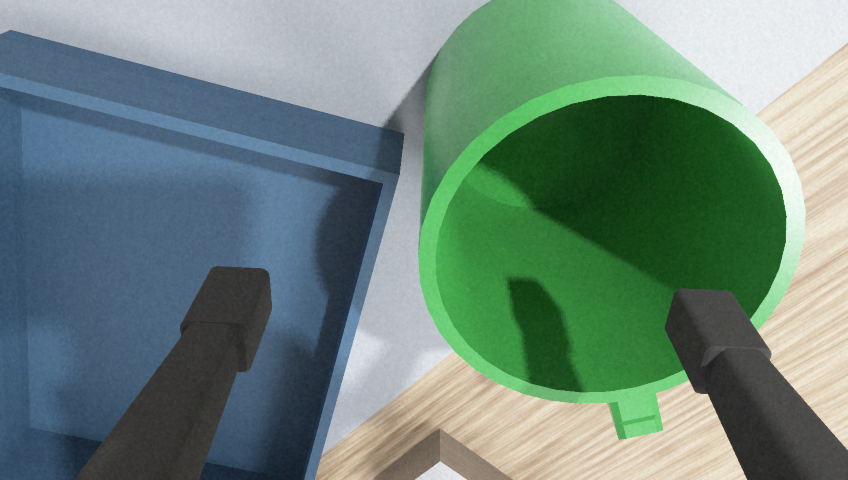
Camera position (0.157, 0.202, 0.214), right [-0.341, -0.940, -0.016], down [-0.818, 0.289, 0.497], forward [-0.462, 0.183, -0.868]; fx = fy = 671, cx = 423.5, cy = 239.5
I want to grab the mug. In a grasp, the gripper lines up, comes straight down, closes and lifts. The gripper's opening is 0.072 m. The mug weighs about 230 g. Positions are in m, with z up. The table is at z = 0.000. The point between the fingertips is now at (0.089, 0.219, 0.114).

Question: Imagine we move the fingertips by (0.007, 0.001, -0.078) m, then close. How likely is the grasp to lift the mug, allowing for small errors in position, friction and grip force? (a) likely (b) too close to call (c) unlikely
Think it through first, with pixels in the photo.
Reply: Open fingertips: (319, 113) and (577, 126)
Their height above the table: 0.036 m
Way in: clear.
The fingers overlap it by 0.061 m from their tips.
Width at the pads: 0.004 m
Once gripped, the pads press on it about 5° from head-on.
Weight: about 230 g
Center of mass: (568, 177), 0.040 m horizontally from the middle of where it's gripped
The pads can hold that.
Answer: a

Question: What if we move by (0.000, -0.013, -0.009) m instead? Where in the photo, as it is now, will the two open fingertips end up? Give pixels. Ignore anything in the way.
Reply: (342, 246) and (722, 264)
